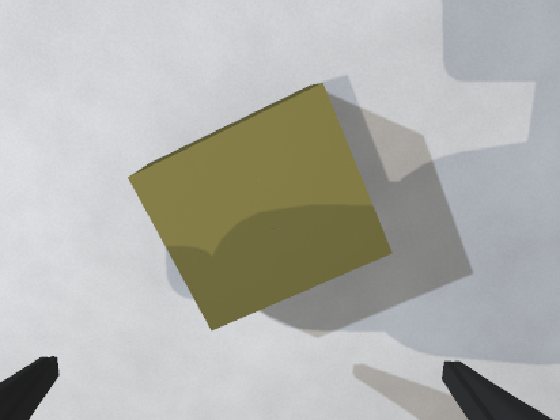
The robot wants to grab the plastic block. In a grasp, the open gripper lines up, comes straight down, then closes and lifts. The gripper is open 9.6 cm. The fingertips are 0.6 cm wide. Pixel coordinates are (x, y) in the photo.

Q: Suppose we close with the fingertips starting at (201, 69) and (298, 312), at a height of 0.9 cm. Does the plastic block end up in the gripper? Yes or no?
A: Yes
